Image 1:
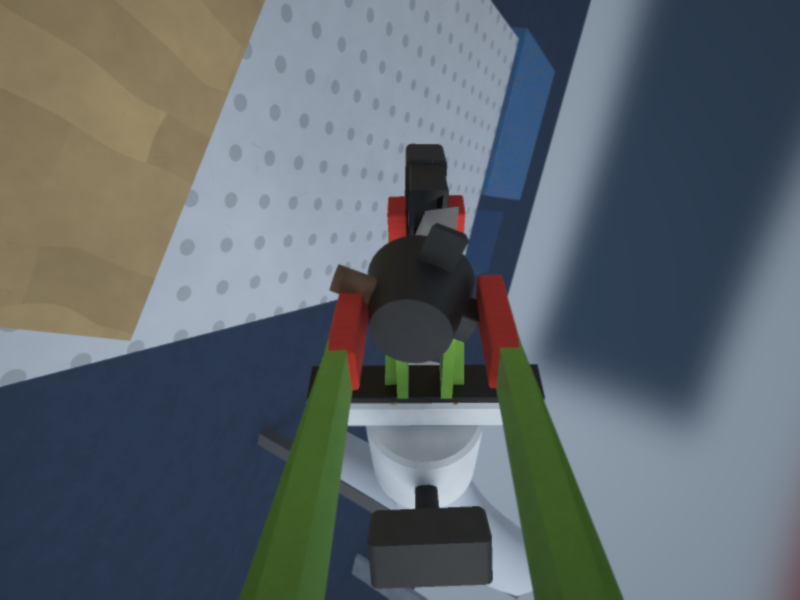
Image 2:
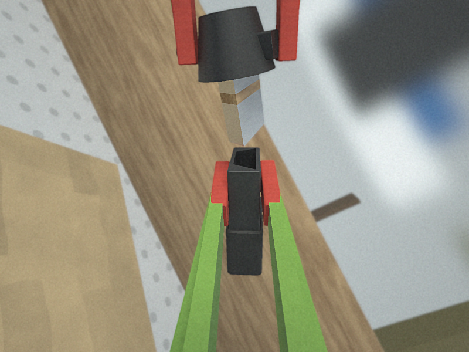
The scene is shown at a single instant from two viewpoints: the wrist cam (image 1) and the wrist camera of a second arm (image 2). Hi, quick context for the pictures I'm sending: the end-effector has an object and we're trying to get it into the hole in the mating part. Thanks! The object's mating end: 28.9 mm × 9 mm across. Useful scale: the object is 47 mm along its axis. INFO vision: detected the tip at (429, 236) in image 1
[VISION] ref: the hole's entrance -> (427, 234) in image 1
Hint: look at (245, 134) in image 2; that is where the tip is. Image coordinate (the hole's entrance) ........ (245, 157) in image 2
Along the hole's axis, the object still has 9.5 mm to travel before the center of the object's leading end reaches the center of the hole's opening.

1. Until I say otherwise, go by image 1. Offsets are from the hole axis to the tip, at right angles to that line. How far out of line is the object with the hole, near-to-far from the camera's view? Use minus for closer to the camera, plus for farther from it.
-3.9 mm

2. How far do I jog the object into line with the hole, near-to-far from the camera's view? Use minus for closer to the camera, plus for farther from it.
+3.9 mm

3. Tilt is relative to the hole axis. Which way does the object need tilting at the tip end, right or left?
Left

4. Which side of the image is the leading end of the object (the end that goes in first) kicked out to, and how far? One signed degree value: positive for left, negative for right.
-9°

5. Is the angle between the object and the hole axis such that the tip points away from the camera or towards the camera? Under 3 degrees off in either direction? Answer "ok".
towards

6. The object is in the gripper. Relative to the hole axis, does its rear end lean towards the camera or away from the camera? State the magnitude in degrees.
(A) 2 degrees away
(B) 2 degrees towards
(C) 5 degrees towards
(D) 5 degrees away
D

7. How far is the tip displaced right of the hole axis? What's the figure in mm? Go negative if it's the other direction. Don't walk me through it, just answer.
0.6

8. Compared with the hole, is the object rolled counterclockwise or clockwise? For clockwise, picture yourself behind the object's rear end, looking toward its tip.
clockwise

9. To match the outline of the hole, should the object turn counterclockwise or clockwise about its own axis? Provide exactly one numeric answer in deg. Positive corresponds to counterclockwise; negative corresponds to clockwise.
19

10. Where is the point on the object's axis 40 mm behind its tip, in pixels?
(414, 314)

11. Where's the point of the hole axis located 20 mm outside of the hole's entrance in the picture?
(429, 261)

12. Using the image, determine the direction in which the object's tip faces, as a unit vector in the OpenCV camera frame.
[0.15, -0.63, 0.76]

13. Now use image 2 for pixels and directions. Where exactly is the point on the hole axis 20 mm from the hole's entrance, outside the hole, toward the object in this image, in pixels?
(245, 112)

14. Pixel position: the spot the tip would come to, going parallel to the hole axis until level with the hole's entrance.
(245, 154)

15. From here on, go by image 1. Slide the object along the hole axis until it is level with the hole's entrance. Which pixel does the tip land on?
(427, 224)

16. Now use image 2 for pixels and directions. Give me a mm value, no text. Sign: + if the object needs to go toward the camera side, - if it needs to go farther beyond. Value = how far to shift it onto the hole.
3.9

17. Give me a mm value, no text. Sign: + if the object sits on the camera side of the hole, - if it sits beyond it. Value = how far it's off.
-3.9
